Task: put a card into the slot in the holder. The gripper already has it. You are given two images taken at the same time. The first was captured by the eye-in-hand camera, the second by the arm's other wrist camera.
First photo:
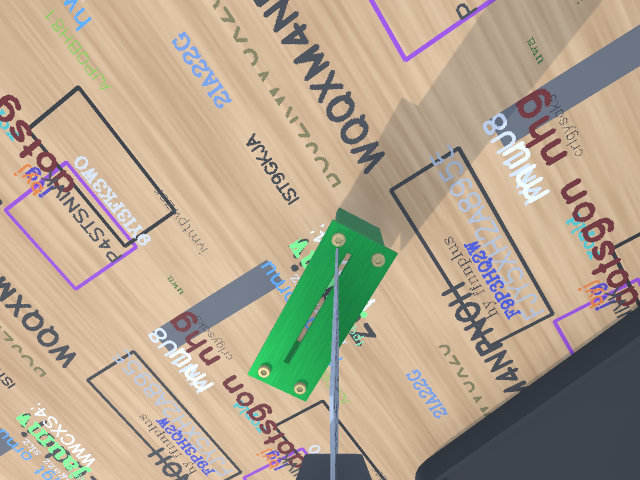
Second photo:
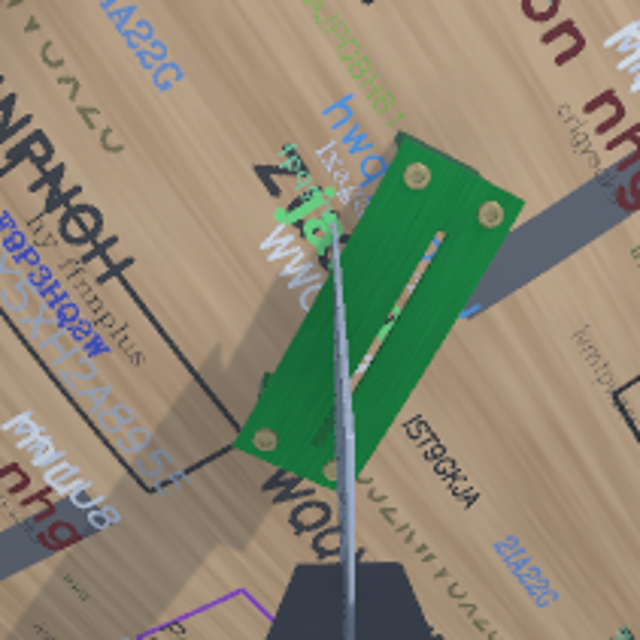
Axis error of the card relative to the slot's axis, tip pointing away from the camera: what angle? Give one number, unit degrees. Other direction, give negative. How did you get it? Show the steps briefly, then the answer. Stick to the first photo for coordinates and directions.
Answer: Tip at (337, 311)
50 mm back along its center line: (335, 392)
If it were straight, that would be at (335, 392)
The difference has a component of 0.0 px further from the camera
At about 2.91 px/mm, that's 0.0 / 2.91 = 0.0 mm
Its rear end leans asin(0.0 / 50) = 0° that way
=> 0
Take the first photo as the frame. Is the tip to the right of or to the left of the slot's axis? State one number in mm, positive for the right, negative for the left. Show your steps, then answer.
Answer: Tip at (337, 311), slot at (316, 311)
Gap along the axis ≈ 0.1 mm
Pushed straight in, it lands at (337, 311)
Its miss has a component of 21.2 px to the right
Scale that way ≈ 2.5 px/mm
Offset = 21.2 / 2.5 = 8.5 mm
=> 8.5
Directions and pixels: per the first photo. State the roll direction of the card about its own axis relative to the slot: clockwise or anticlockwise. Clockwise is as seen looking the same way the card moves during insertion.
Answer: Anticlockwise
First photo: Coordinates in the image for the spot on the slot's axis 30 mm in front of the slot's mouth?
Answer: (311, 353)
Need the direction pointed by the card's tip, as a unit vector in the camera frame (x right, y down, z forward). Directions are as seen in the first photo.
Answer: [0.05, -0.31, 0.95]
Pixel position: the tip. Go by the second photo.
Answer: (336, 345)
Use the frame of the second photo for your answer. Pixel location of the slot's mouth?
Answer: (377, 345)
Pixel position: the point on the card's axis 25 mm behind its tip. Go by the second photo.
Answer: (339, 400)
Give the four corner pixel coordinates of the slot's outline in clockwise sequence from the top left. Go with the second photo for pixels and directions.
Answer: (437, 232), (446, 237), (321, 446), (312, 442)
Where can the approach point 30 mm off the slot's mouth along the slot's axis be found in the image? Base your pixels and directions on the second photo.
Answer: (388, 412)
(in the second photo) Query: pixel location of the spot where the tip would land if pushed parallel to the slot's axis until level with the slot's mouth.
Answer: (336, 345)
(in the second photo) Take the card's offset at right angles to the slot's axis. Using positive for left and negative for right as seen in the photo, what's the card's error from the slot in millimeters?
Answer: +8.4 mm
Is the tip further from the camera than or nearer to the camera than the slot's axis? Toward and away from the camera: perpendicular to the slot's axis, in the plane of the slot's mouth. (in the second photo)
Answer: Nearer
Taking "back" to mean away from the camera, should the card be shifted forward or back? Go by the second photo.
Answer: back
